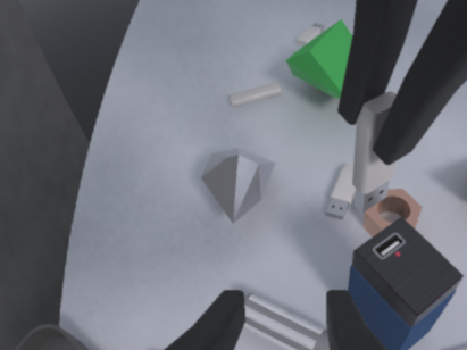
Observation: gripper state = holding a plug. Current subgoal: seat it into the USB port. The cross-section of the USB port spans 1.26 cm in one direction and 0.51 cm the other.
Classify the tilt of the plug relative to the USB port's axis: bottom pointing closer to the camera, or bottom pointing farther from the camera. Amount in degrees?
0 deg
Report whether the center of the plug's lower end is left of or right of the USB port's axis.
left
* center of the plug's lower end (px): (370, 201)
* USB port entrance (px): (389, 245)
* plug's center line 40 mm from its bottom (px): (381, 115)
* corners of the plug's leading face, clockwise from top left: (353, 205), (378, 189), (386, 197), (361, 213)
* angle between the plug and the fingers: 14 deg
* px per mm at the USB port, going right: 2.3
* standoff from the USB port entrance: 30.4 mm
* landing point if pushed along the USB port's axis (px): (363, 245)
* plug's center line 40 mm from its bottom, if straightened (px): (381, 115)
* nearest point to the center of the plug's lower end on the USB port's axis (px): (399, 201)
